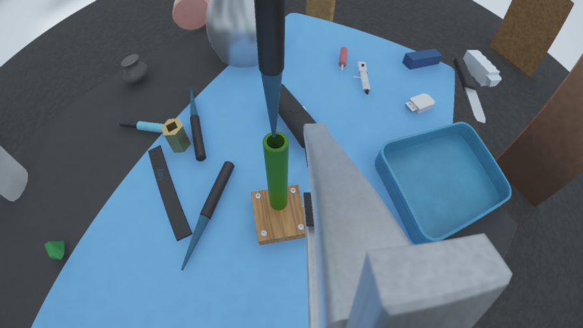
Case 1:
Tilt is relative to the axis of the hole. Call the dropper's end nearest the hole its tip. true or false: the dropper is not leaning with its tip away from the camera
false
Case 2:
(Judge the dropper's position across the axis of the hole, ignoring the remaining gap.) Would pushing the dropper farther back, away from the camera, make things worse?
Yes
